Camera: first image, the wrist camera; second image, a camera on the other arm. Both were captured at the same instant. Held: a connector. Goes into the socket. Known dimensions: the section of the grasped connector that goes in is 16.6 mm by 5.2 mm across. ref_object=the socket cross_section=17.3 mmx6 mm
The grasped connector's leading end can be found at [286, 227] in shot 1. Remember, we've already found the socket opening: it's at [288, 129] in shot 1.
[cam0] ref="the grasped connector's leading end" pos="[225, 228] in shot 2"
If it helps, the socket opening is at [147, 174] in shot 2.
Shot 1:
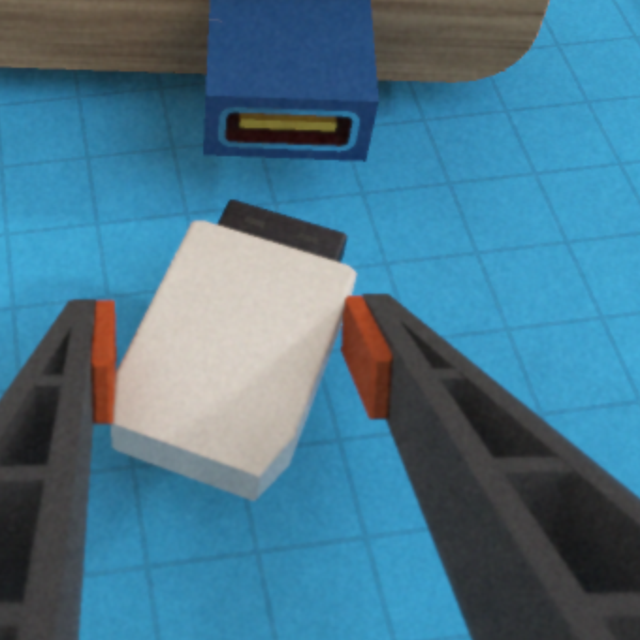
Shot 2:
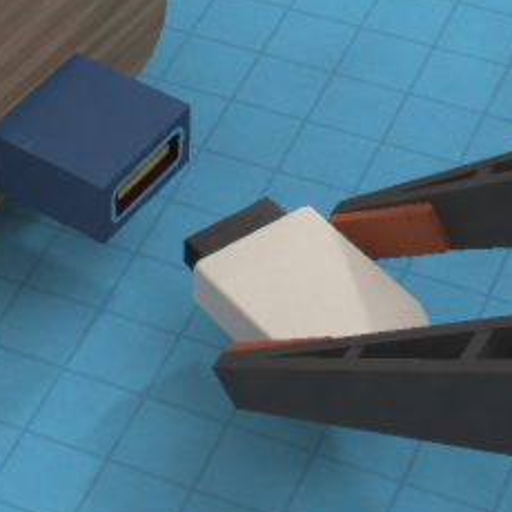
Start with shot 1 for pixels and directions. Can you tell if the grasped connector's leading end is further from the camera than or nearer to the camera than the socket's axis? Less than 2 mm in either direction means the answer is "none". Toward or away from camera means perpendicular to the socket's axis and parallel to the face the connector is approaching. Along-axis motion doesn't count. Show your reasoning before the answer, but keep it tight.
Shot 1: tip at [286, 227], socket at [288, 129]
Shot 2: tip at [225, 228], socket at [147, 174]
Let g be the gap along the axis, d the offset away from shot 1's camera, and s the offset to the right in shot 1
s ≈ -0.4 mm
In shot 1 it looks 13.0 mm out along the axis: 0.72 g + 0.69 d = 13.0
In shot 2 it looks 2.3 mm across the axis (down is positive): 0.58 d - 0.81 s = 2.3
Solving: g = 14.8 mm, d = 3.4 mm
So: Further
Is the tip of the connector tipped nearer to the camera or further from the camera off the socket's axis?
Further
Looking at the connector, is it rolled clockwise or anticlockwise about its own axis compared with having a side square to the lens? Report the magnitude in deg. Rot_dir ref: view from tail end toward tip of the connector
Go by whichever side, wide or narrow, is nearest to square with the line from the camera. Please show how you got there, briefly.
Across its tip, its midline runs from [228, 209] to [346, 245]
Square to the camera, that would run from [229, 202] to [343, 251]
So it's rolled about 10° anticlockwise
So: Anticlockwise, 10 degrees
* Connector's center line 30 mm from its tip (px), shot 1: [207, 407]
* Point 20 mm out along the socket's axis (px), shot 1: [289, 242]
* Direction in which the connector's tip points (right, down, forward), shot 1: [0.39, -0.74, 0.55]
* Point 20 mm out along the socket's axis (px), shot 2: [255, 226]
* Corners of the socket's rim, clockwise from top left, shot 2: [114, 192], [179, 129], [179, 157], [115, 220]
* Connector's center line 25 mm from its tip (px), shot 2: [329, 324]
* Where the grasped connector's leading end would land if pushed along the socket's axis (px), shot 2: [147, 190]
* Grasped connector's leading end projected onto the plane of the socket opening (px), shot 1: [285, 145]
